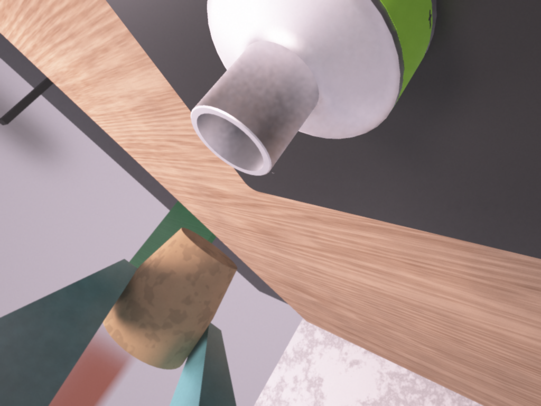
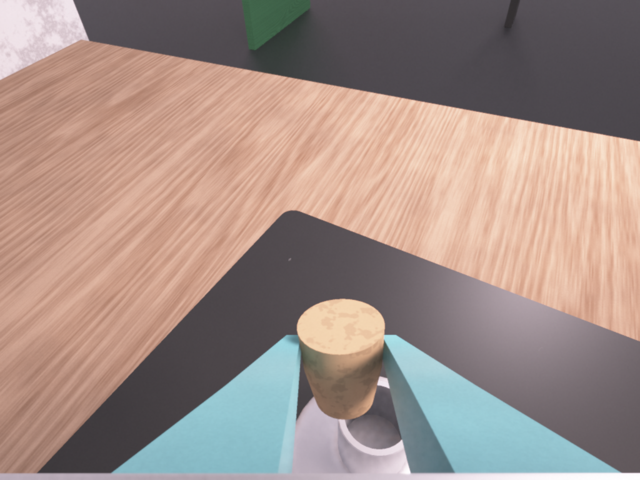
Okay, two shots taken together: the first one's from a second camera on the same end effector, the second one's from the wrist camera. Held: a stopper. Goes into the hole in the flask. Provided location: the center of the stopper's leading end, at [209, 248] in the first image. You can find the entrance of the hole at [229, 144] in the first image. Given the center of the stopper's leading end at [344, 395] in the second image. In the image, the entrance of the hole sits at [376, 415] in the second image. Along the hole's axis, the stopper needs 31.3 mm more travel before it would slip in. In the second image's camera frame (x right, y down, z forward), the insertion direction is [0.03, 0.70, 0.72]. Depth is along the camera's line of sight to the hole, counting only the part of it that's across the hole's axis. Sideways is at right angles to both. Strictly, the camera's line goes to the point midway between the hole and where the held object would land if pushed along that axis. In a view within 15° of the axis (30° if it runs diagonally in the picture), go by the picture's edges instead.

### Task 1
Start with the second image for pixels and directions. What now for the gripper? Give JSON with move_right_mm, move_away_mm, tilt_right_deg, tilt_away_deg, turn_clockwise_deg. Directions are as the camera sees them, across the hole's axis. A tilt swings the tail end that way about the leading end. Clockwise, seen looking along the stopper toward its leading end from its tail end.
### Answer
{"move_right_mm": 12.1, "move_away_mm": 8.1, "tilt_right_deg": 5, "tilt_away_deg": -18, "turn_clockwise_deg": 0}
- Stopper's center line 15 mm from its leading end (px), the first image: [177, 291]
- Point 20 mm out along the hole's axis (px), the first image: [191, 192]
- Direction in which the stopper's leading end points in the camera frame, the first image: [0.60, -0.80, 0.04]
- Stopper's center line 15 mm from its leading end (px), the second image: [342, 361]
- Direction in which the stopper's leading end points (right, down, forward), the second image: [0.07, 0.89, 0.45]
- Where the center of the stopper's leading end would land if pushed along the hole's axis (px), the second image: [343, 431]
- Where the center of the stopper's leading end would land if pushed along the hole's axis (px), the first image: [268, 166]
